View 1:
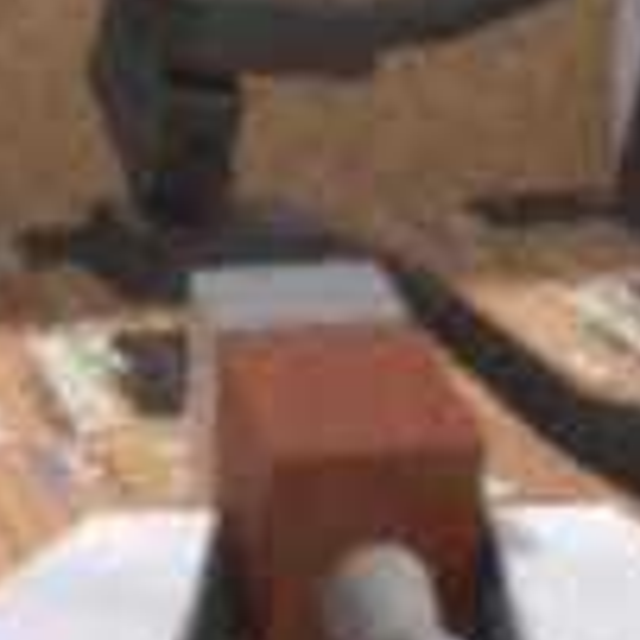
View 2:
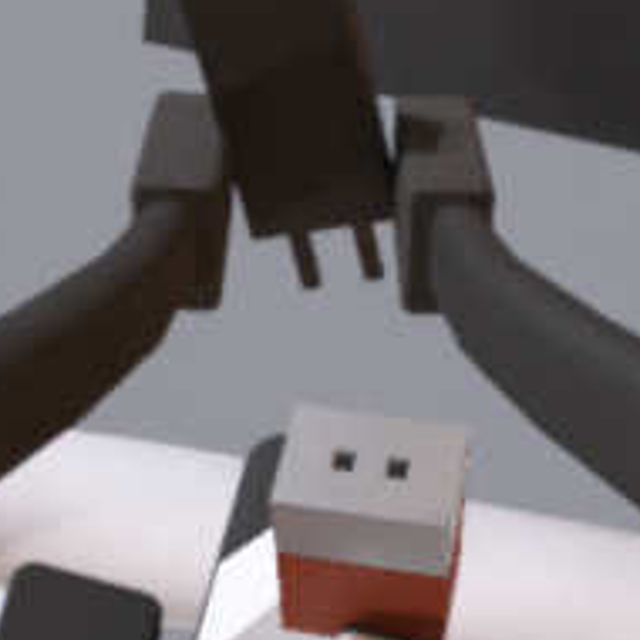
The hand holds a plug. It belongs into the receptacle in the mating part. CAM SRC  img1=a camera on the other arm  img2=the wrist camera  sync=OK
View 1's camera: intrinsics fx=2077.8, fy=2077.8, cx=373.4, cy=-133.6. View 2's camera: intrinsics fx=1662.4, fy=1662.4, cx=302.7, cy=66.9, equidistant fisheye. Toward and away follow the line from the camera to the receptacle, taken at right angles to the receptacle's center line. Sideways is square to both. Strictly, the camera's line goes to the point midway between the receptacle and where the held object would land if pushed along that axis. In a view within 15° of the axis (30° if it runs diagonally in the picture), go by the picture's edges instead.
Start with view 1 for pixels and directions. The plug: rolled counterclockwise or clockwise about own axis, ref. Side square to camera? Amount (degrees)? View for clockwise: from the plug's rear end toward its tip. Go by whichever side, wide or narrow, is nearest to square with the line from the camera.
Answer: counterclockwise, 35°
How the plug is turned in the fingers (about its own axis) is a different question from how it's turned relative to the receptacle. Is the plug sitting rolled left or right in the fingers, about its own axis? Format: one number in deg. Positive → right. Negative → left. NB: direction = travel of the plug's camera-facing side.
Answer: -1
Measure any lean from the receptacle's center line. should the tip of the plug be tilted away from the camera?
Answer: no
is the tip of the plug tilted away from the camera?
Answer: yes
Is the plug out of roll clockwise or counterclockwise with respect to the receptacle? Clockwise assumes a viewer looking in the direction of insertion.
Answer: counterclockwise
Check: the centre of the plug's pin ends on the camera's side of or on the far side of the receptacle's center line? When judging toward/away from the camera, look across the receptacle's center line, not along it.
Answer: camera's side
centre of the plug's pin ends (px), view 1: (216, 212)
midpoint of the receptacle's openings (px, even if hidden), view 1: (279, 392)
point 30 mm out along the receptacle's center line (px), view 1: (198, 218)
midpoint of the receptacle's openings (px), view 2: (371, 463)
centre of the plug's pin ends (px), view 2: (343, 278)
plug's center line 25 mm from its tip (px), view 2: (275, 24)
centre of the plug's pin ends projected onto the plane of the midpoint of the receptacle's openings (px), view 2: (348, 466)
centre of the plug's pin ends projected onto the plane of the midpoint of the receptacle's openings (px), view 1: (290, 361)
